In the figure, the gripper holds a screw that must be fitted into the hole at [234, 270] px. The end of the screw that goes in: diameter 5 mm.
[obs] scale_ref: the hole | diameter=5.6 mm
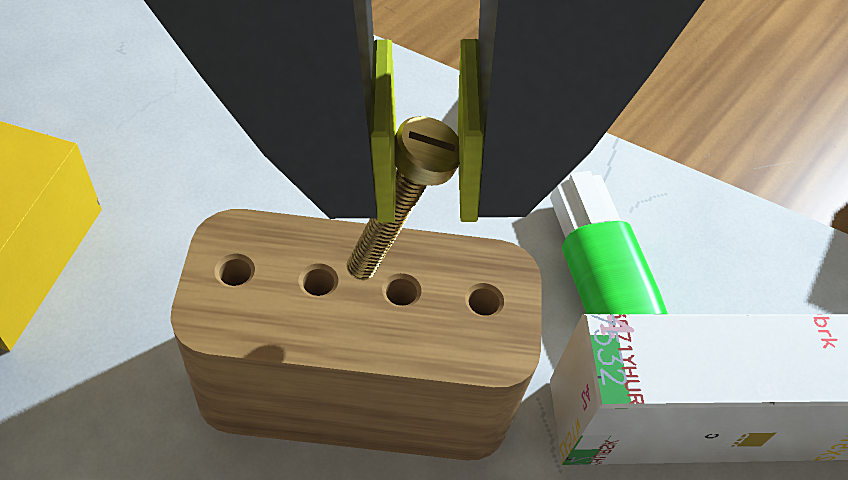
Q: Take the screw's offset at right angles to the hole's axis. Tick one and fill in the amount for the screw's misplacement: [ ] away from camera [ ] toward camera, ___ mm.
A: Toward camera, 9 mm
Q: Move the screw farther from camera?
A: Yes
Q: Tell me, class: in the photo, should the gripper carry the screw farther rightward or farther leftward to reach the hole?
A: It should carry it farther leftward.
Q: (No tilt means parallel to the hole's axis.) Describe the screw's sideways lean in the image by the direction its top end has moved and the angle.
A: Right, 15°
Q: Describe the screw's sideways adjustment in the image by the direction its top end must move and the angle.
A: Left, 15°
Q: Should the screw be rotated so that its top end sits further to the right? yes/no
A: no
